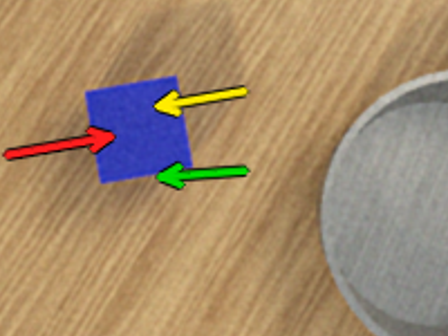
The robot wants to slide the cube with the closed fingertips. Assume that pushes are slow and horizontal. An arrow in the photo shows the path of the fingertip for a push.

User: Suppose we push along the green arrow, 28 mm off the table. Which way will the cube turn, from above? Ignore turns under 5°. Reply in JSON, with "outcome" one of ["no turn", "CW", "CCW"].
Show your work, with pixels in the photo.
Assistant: The push goes from (244, 170) to (161, 176).
In the photo, it goes mostly left.
The center of mass is at (137, 131).
The push's line passes below the center of mass.
Pushing left, below the center of mass, turns it clockwise.
Answer: {"outcome": "CW"}
